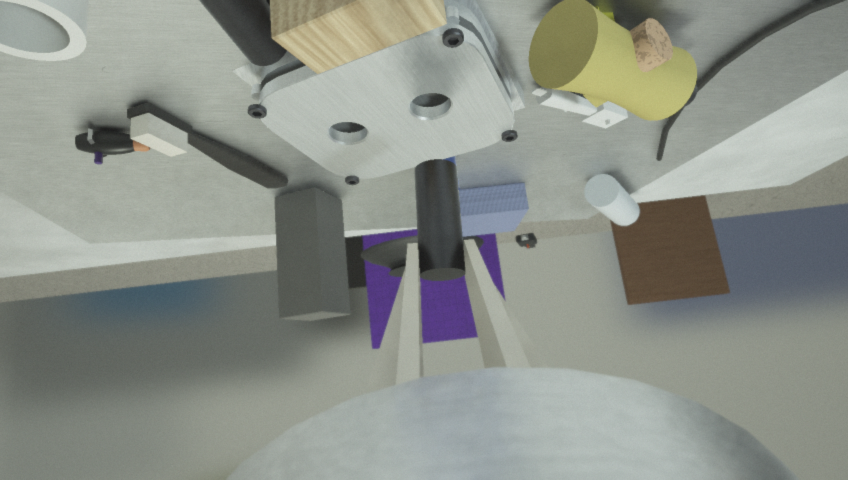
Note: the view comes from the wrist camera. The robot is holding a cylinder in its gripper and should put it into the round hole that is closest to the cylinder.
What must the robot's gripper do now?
It's lined up and straight, so guide it straight in.

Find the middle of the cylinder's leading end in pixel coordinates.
(435, 169)

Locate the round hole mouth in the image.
(430, 107)

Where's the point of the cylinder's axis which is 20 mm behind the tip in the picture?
(438, 220)

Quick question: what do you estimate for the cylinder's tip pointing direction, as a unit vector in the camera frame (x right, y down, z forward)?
[-0.05, -0.94, 0.35]

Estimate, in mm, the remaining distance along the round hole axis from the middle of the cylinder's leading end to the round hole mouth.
27 mm

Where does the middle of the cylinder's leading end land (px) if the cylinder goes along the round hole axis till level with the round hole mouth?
(430, 107)

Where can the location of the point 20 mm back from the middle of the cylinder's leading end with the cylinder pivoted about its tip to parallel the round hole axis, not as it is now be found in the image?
(439, 220)

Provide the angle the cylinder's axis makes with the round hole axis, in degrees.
0

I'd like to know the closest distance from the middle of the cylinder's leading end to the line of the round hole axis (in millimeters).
0
